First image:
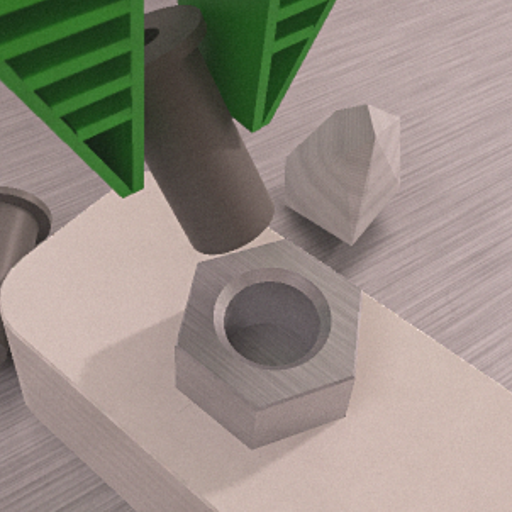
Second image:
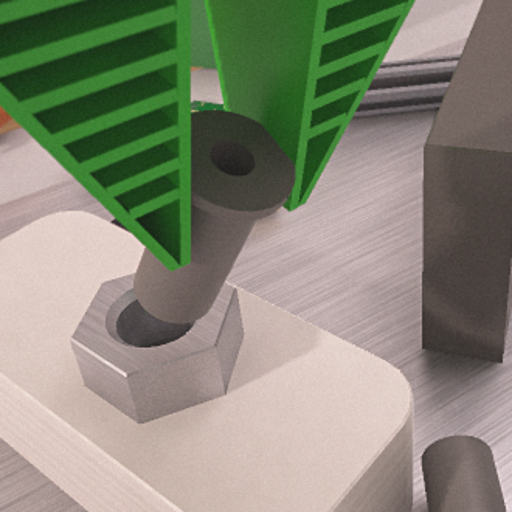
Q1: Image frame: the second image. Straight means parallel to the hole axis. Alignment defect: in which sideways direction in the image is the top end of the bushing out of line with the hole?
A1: Right
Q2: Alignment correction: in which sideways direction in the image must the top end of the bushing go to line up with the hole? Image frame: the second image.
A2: Left
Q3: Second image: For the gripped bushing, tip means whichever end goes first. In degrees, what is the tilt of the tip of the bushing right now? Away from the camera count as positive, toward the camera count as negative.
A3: +21.2°
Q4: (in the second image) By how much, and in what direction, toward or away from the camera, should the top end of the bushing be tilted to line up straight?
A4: 21.2° away from the camera
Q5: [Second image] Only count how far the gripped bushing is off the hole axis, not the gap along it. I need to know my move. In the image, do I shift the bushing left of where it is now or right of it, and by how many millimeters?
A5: Left of it, 4 mm
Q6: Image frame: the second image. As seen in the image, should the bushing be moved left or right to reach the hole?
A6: Left
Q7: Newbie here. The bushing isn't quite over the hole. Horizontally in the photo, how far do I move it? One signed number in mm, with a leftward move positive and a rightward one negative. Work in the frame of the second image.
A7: +4 mm
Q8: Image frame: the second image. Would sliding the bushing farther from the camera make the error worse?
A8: No
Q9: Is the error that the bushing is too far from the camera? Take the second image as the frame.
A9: No
